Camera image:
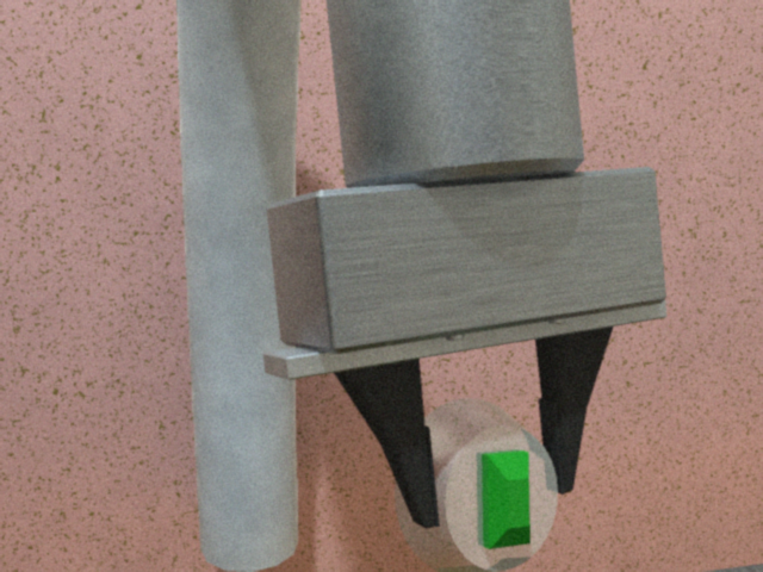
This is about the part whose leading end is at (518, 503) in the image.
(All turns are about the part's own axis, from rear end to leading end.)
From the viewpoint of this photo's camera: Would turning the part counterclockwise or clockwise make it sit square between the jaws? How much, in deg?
7° counterclockwise
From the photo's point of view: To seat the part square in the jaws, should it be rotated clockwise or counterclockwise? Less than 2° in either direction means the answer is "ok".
Counterclockwise
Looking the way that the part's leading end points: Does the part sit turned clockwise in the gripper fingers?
No
